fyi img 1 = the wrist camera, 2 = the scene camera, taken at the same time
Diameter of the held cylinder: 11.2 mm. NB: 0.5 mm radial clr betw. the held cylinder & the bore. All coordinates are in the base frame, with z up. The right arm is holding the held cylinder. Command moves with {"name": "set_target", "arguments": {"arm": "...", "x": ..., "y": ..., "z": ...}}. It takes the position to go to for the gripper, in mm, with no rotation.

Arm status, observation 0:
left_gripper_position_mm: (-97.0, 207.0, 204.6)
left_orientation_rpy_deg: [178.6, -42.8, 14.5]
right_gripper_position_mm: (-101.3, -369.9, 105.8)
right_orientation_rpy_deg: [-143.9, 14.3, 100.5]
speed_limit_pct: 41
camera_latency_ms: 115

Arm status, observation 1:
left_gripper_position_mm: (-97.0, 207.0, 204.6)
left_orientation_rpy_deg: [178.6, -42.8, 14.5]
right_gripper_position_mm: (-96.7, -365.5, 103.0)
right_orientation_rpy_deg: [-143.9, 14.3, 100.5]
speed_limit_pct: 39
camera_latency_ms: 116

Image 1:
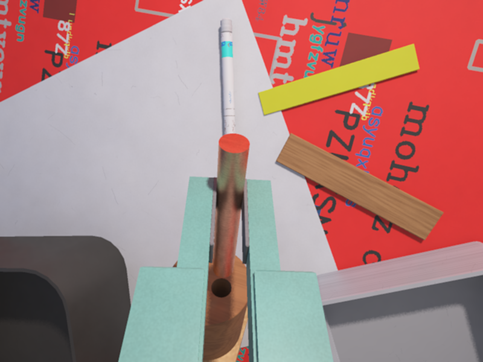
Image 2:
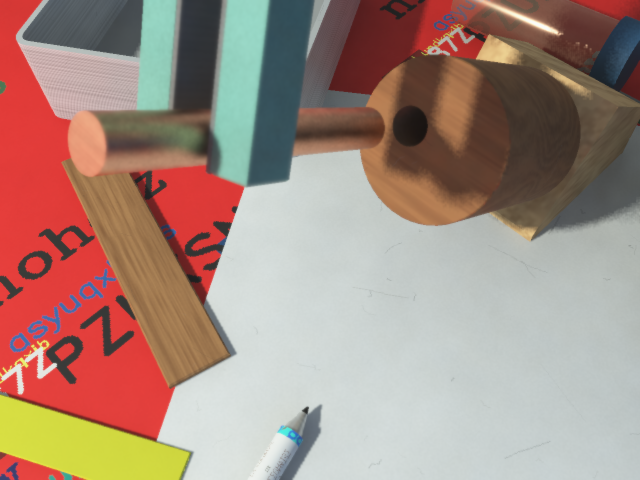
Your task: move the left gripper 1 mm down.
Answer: {"name": "set_target", "arguments": {"arm": "left", "x": -97.0, "y": 207.0, "z": 203.6}}
